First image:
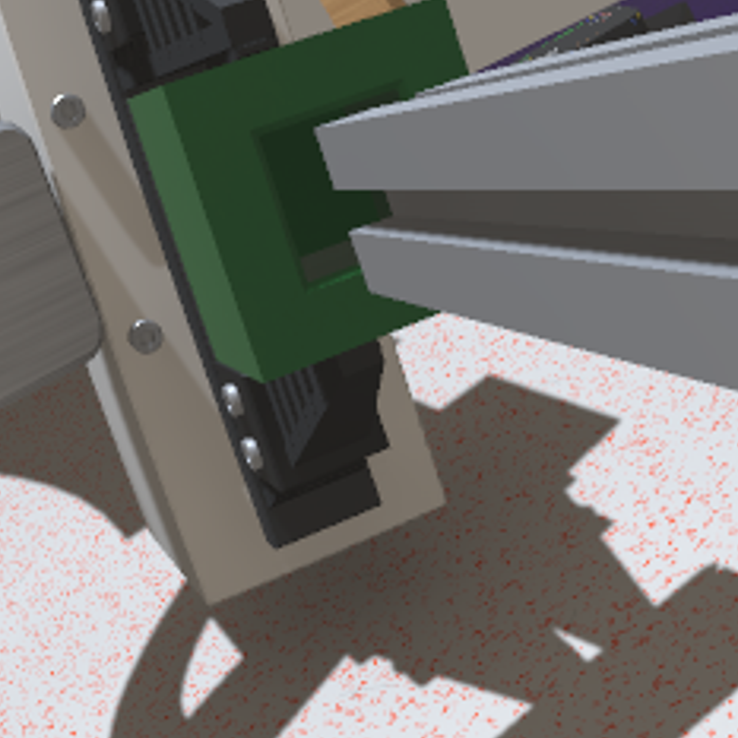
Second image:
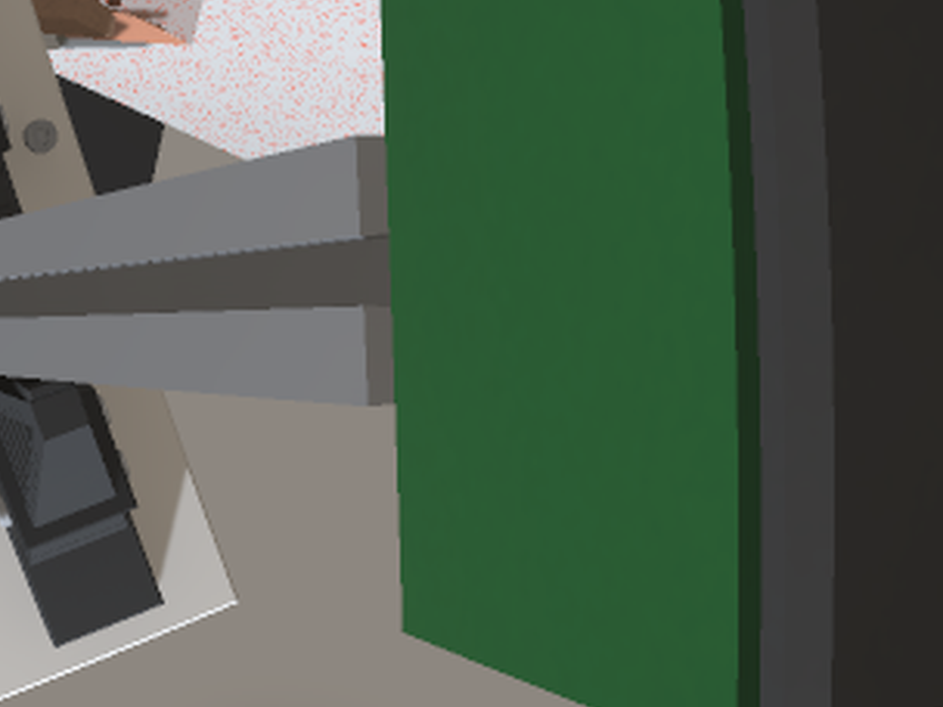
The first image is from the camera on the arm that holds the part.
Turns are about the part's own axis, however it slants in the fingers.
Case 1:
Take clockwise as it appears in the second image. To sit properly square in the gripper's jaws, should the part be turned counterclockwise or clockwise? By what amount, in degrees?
18° counterclockwise
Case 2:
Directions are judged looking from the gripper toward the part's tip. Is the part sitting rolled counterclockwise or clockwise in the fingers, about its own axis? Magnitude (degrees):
18° counterclockwise
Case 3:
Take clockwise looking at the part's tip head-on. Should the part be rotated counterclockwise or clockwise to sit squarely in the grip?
counterclockwise
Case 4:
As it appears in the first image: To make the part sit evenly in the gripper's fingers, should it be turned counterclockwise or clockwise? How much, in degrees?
18° clockwise
